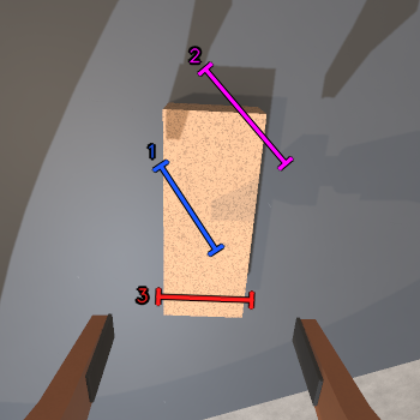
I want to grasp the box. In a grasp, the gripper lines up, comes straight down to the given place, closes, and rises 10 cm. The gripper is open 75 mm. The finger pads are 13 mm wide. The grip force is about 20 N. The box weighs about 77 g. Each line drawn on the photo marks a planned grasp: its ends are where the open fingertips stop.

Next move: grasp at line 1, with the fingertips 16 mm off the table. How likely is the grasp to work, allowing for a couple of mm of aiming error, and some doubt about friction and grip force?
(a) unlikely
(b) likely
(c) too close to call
a
